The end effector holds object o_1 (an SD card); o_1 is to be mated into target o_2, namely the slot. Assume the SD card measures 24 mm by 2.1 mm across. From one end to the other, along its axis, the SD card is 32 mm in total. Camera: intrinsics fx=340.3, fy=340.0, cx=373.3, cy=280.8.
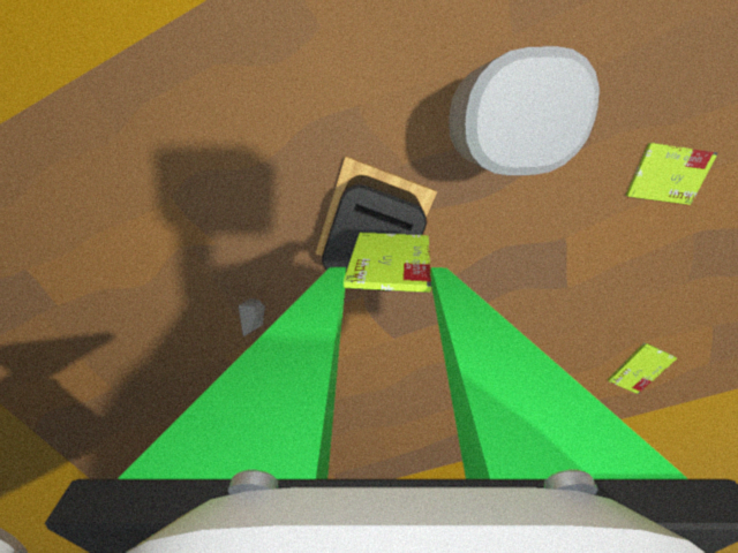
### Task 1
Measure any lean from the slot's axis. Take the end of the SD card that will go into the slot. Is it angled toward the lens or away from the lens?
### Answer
Toward the lens
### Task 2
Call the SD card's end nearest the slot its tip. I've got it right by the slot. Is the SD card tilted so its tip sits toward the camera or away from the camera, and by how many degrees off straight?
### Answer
Tip toward the camera, 7°
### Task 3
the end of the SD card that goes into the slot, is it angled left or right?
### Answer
right
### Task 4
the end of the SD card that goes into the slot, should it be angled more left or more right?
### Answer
left
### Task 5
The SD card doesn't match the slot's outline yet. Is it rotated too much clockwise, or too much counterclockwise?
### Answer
It's rotated too much counterclockwise.
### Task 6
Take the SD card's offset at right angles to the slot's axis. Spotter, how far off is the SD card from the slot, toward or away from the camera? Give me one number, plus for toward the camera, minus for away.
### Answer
-1.4 mm
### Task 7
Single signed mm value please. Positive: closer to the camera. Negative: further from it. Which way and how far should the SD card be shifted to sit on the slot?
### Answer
1.4
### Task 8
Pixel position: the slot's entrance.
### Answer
[383, 217]
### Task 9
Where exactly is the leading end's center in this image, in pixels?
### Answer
[393, 236]
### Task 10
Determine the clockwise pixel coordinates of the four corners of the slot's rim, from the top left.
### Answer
[356, 204], [412, 225], [410, 230], [354, 210]
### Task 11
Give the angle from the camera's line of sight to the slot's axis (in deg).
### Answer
15°
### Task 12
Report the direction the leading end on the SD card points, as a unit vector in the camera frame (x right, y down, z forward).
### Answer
[0.11, -0.54, 0.83]
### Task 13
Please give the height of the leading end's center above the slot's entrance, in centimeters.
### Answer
2.14 cm
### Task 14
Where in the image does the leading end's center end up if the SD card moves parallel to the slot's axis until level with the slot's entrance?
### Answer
[391, 220]
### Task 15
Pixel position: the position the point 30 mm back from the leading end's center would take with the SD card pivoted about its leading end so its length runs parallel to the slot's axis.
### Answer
[398, 271]
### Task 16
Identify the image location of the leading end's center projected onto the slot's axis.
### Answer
[384, 233]
